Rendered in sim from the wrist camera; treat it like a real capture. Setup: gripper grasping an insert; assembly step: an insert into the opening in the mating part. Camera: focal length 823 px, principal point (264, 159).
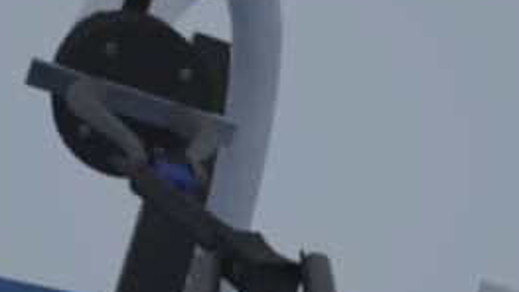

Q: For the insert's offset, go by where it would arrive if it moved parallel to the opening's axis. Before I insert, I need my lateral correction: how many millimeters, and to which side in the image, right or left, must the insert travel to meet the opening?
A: 11.5 mm, right
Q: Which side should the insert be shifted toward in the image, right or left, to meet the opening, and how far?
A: Right, 11.5 mm
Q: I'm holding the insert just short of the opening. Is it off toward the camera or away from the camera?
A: It's off toward the camera.
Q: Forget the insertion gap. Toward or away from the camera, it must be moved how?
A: Away from the camera
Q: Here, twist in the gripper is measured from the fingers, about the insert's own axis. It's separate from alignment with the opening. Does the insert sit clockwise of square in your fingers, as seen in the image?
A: Yes
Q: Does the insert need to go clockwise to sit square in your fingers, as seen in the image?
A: No
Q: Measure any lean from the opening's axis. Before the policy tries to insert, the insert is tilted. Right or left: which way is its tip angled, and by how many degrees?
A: Left, 15 degrees
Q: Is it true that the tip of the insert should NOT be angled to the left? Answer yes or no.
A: yes
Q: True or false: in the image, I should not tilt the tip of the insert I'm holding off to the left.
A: True
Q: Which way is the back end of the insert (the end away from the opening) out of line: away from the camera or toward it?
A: Away from the camera
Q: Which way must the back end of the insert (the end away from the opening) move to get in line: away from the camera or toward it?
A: Toward it
